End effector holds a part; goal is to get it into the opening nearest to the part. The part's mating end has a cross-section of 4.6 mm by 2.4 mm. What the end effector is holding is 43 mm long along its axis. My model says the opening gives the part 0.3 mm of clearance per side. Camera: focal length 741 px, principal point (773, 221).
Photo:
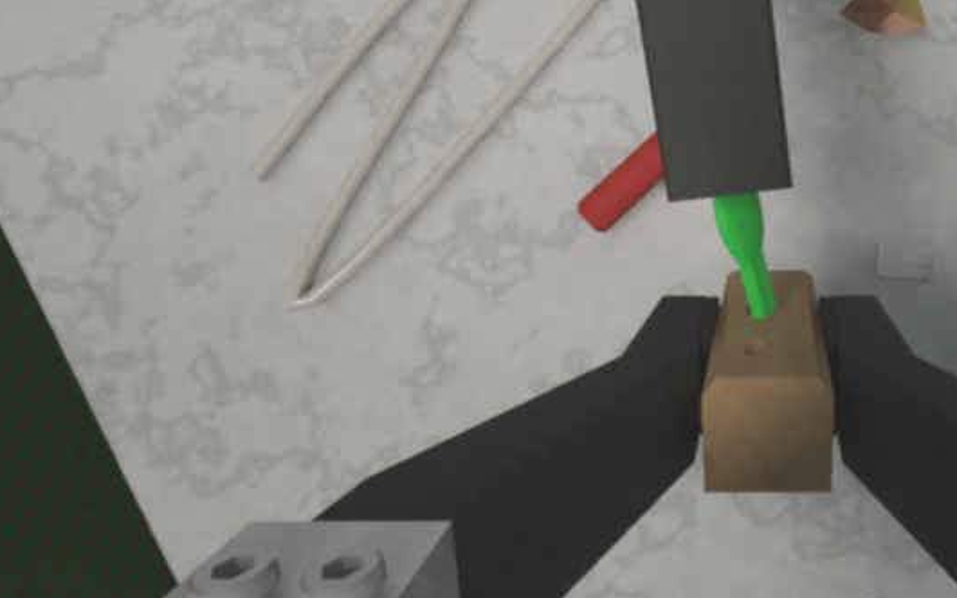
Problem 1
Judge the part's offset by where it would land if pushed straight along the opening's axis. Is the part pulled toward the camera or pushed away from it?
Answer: pulled
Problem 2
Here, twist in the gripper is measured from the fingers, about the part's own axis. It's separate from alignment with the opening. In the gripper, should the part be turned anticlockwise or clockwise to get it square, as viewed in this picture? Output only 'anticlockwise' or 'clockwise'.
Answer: anticlockwise
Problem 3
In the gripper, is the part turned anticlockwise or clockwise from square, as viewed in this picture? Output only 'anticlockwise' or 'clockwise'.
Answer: clockwise
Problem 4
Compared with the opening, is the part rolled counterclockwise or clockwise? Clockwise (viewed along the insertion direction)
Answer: Clockwise
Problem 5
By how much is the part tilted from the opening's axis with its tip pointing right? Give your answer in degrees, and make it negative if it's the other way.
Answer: 14
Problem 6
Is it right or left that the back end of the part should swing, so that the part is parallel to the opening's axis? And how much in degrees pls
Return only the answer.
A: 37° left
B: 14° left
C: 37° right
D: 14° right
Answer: D
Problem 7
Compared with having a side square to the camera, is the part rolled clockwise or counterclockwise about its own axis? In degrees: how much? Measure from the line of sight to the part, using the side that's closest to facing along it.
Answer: Can't tell exactly from this view: somewhere between 41° clockwise and 9° clockwise. A closer look or another angle would help.
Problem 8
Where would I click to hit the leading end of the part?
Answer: (765, 312)
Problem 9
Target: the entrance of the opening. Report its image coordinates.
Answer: (756, 308)
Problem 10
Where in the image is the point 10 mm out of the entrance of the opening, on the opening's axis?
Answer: (755, 253)
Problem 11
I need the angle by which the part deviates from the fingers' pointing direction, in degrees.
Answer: 7°
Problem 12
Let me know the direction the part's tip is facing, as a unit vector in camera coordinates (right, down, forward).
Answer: [0.23, 0.95, 0.22]
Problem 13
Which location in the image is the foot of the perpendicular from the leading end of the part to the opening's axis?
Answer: (756, 304)
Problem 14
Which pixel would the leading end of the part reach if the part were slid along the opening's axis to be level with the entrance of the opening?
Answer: (765, 317)
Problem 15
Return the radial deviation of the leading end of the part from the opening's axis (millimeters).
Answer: 5 mm
